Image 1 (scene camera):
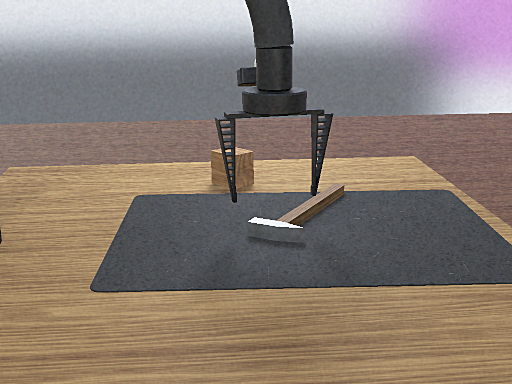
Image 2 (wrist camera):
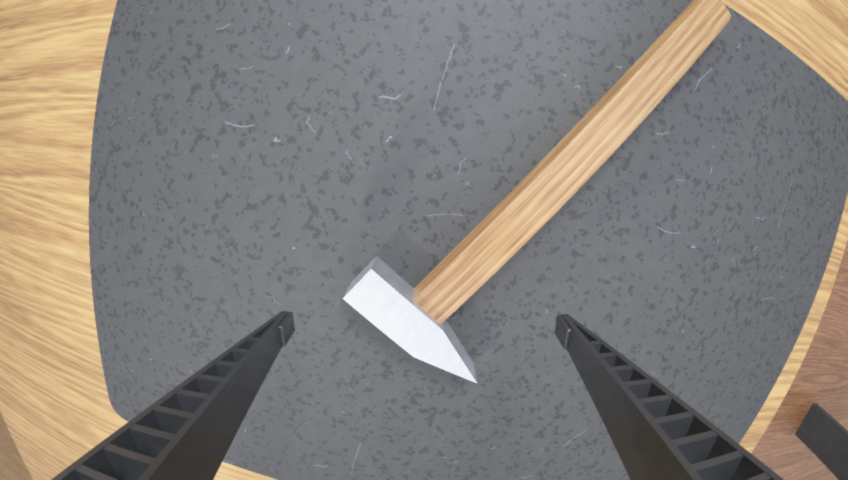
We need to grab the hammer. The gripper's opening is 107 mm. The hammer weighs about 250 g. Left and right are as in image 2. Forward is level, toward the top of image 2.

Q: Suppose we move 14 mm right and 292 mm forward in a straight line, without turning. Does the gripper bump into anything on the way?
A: No
